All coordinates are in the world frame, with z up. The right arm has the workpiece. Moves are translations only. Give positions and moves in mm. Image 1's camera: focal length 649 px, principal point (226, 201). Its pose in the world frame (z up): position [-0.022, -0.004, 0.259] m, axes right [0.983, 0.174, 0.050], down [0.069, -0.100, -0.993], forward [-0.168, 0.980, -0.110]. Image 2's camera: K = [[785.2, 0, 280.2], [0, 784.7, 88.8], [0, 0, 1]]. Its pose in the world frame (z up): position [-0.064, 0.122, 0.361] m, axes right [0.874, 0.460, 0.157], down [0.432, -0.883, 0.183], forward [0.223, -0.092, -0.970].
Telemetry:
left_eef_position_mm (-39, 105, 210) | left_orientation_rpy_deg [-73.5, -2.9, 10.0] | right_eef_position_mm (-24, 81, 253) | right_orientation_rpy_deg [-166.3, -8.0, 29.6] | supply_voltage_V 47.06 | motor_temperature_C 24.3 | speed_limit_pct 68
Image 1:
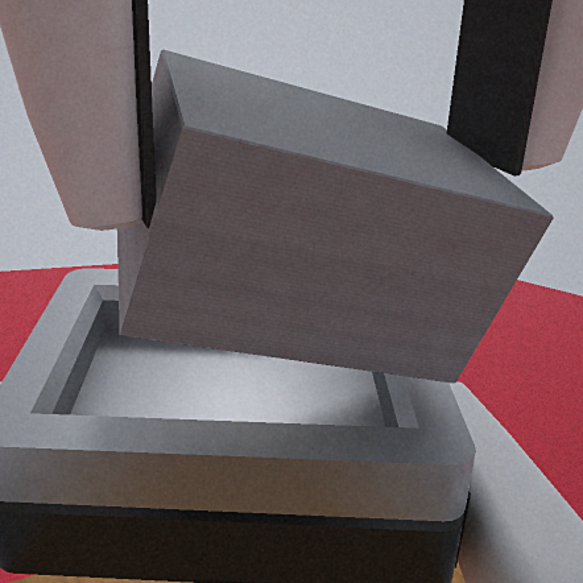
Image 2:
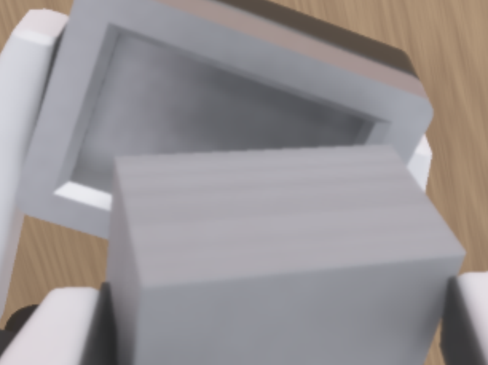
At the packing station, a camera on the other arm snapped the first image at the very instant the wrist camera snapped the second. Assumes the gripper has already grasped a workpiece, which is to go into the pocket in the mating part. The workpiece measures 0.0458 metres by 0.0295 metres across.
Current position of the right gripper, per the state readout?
(-24, 81, 253)

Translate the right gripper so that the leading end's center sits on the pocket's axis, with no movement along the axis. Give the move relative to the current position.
(-7, 2, 1)
